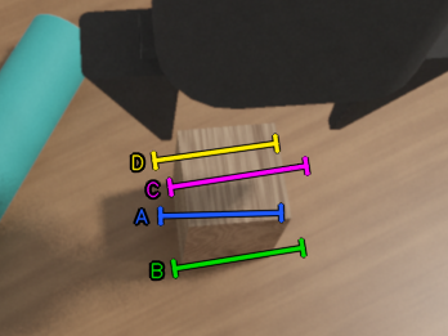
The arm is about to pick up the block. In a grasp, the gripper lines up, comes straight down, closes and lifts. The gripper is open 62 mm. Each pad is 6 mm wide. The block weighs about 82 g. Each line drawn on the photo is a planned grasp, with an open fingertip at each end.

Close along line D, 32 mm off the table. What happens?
It's held firmly, and lifts cleanly.
